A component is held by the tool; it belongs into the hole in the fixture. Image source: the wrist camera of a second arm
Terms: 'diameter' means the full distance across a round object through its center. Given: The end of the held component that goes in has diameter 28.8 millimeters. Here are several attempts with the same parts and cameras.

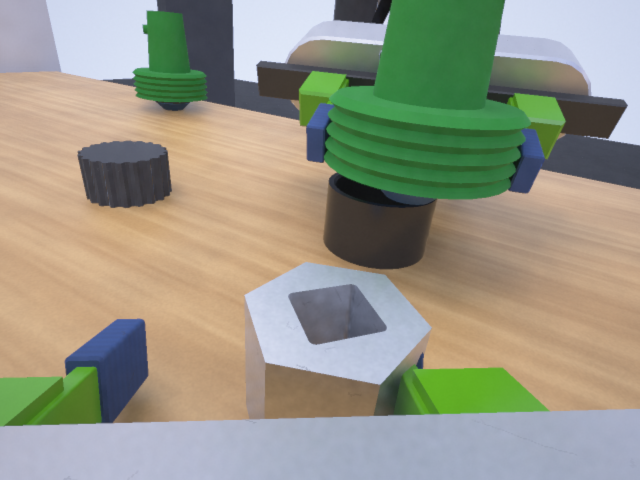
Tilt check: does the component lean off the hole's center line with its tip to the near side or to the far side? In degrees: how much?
0°
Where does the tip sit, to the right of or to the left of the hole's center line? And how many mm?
Right, 8.9 mm
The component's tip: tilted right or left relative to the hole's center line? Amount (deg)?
0°

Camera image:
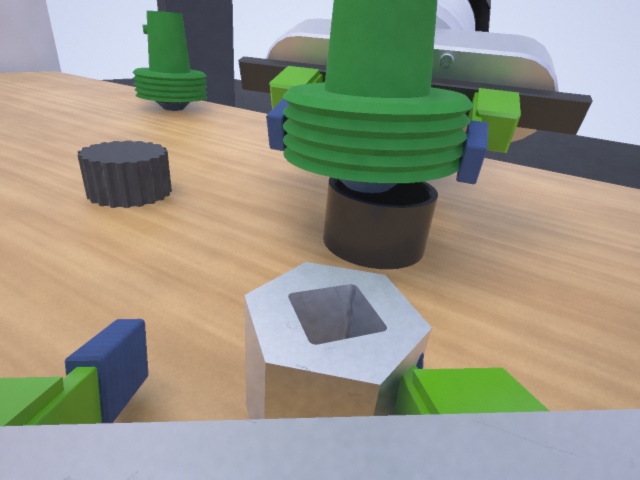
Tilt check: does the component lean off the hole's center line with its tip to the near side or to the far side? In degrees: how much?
0°
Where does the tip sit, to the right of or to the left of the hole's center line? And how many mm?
Left, 5.1 mm
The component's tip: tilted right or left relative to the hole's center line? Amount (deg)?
Right, 3°

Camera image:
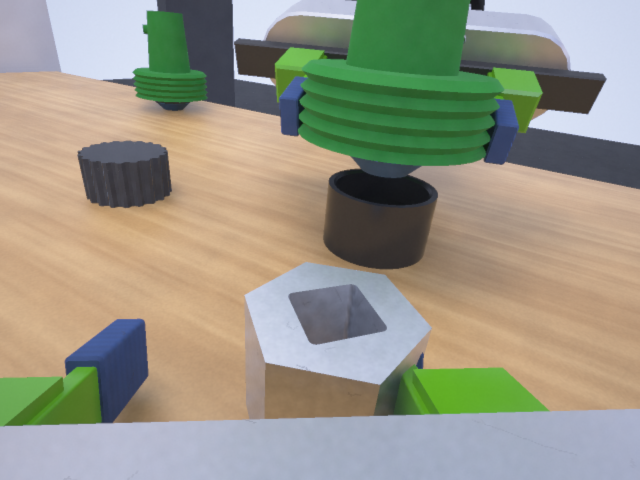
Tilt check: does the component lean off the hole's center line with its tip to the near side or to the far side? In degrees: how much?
0°
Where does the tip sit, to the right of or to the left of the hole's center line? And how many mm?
Left, 0.3 mm
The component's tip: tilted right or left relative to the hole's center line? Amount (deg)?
0°

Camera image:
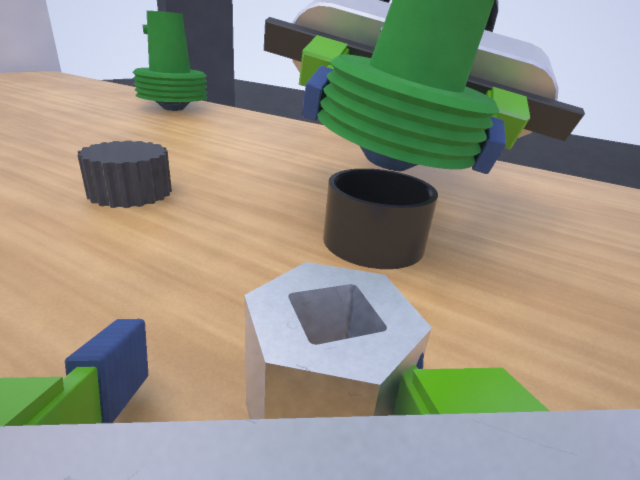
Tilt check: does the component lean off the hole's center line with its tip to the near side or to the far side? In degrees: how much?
Far side, 1°
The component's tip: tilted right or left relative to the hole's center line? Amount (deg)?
Left, 10°
